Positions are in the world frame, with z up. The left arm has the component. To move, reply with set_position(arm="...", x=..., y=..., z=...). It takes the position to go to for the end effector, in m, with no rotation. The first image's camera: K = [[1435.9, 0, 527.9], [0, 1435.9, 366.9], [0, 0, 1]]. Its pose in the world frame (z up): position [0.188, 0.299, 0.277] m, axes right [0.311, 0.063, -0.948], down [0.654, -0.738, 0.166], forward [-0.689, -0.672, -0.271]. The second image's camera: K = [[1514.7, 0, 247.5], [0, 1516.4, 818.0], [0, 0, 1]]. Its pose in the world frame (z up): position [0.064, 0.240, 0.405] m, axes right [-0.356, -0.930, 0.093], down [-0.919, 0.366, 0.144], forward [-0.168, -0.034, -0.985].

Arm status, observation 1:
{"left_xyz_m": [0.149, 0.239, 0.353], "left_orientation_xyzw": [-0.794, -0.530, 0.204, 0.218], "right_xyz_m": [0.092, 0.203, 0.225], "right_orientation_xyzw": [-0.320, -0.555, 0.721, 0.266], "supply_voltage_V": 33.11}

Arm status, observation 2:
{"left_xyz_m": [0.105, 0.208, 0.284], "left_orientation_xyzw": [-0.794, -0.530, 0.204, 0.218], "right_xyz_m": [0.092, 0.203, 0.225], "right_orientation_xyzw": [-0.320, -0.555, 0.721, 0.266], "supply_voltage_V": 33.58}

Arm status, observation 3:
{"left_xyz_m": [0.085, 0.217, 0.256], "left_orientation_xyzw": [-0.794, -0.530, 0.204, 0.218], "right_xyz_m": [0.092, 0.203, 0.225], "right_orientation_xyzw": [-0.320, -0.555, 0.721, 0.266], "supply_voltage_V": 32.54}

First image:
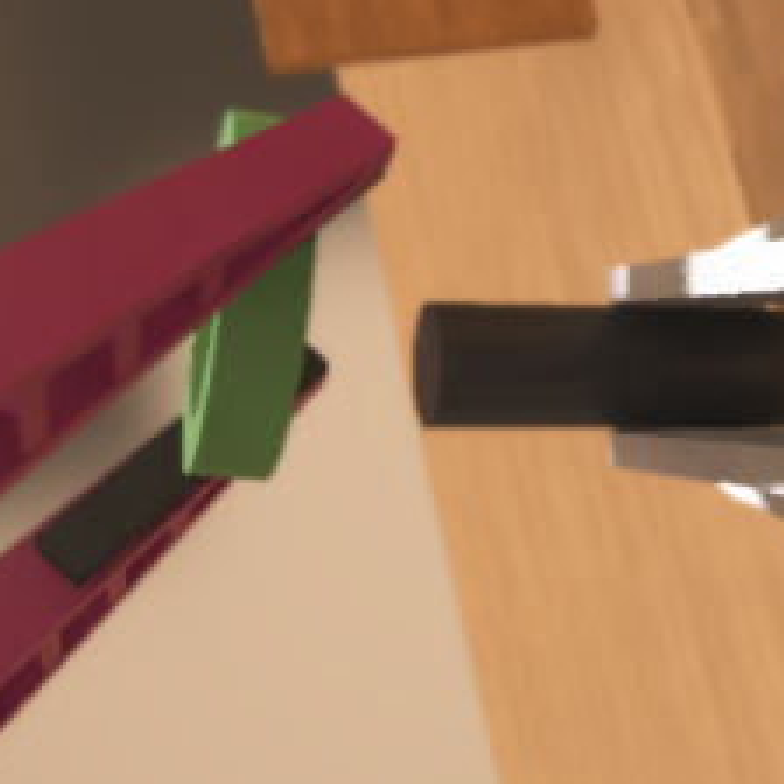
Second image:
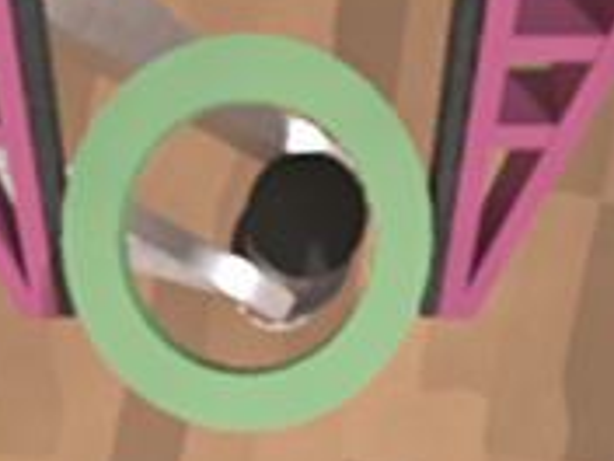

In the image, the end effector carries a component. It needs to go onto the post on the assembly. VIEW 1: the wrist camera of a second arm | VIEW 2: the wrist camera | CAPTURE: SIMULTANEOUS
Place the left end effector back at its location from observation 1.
set_position(arm="left", x=0.149, y=0.239, z=0.353)
